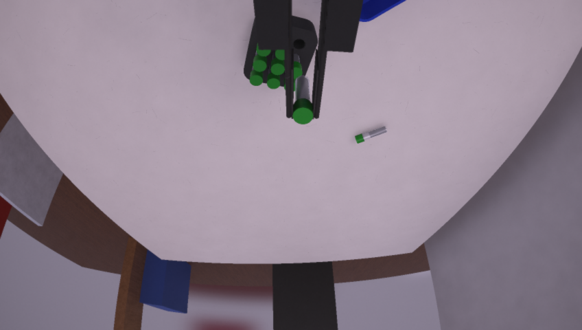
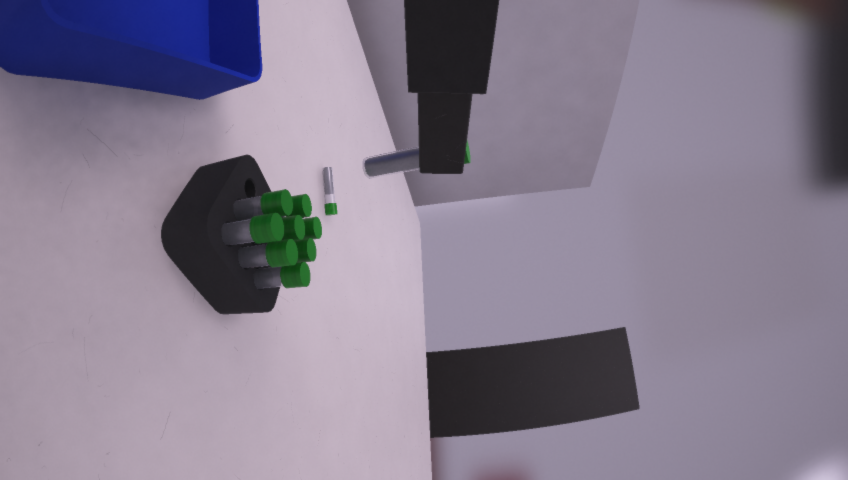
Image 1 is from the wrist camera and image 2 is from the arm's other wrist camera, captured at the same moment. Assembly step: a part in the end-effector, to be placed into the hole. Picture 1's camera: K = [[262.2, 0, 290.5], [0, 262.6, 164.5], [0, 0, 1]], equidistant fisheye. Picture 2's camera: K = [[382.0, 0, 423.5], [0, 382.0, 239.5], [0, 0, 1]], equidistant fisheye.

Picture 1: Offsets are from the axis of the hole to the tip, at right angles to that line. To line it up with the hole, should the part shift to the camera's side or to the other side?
the other side
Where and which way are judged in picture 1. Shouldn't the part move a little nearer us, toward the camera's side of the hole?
No
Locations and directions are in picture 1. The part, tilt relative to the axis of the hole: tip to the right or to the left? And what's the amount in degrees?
2.5° right
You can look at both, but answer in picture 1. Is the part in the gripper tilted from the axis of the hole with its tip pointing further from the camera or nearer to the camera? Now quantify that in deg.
8.4° further
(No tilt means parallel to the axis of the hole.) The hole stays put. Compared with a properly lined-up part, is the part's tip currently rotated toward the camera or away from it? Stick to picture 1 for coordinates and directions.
The tip is rotated 8.4° away from the camera.
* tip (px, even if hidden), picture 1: x=302, y=80
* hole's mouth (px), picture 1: x=299, y=44
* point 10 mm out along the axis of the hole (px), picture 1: x=299, y=49
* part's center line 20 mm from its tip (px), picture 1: x=302, y=94
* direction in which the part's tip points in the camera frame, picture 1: [0.03, -0.71, 0.71]
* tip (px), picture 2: x=366, y=168
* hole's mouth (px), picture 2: x=250, y=189
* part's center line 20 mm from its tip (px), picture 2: x=409, y=159
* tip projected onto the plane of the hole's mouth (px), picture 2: x=248, y=189
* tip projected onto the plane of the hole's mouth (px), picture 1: x=297, y=43
